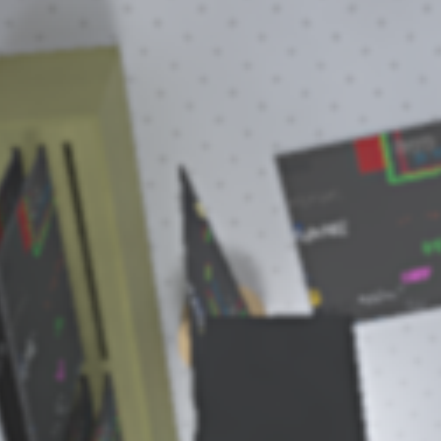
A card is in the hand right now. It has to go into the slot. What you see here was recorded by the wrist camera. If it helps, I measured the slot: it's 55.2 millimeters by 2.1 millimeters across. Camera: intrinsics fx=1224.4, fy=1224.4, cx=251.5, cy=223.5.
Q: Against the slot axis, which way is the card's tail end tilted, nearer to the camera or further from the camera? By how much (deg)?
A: nearer, 4°

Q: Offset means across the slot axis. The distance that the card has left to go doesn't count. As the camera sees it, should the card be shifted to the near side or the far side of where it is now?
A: the far side

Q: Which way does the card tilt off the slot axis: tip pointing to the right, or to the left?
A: left

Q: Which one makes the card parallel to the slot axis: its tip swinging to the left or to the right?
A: right

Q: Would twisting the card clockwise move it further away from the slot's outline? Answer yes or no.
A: Yes

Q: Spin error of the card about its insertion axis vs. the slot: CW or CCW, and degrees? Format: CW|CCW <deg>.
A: CW 4

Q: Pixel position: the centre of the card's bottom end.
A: (187, 289)

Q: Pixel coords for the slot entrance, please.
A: (86, 256)

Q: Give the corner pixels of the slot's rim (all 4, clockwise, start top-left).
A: (61, 144), (71, 143), (109, 358), (100, 359)

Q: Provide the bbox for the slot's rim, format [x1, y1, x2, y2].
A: [61, 143, 109, 359]

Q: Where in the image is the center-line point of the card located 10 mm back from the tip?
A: (196, 314)

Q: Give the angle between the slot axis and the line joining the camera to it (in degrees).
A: 30°

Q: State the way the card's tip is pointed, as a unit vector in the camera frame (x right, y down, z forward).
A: [-0.22, -0.42, 0.88]

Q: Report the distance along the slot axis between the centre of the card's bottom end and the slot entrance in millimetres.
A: 28.8 mm

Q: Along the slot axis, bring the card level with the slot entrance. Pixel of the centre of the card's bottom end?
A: (194, 223)

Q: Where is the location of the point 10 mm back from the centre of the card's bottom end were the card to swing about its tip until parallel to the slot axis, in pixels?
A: (184, 316)

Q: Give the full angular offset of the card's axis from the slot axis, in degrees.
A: 13°
